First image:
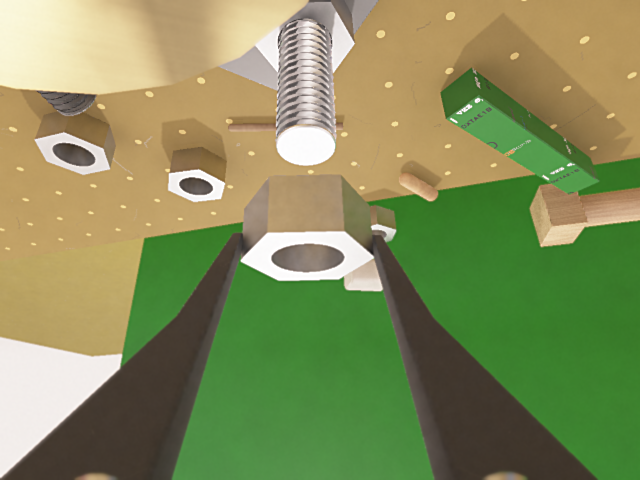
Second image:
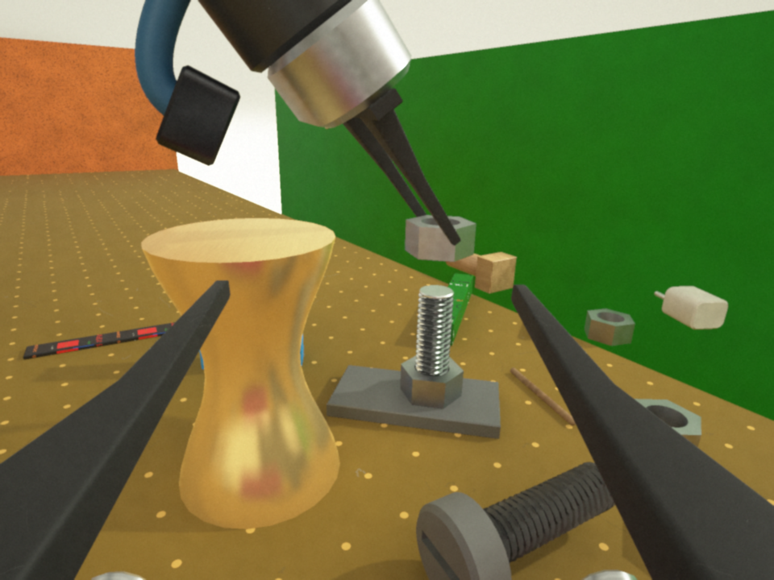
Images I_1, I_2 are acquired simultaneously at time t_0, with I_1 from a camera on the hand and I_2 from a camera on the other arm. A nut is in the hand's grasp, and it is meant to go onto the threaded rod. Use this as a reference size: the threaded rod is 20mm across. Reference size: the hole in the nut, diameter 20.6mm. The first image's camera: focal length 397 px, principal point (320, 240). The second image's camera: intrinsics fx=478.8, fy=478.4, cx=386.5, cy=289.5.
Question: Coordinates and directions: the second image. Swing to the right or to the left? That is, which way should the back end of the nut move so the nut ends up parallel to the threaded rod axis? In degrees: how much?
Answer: 0 degrees
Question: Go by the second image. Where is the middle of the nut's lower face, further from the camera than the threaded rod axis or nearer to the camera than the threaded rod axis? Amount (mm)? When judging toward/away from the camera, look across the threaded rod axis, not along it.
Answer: 0.1 mm further
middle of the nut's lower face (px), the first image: (307, 206)
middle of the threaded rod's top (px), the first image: (306, 147)
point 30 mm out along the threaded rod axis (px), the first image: (307, 231)
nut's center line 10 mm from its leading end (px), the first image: (307, 236)
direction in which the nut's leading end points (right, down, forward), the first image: [-0.03, -0.90, 0.44]
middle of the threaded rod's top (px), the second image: (436, 290)
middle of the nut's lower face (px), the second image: (438, 252)
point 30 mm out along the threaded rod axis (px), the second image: (439, 237)
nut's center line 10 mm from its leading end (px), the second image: (439, 234)
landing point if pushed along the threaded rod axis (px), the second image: (436, 290)
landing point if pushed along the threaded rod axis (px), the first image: (306, 147)
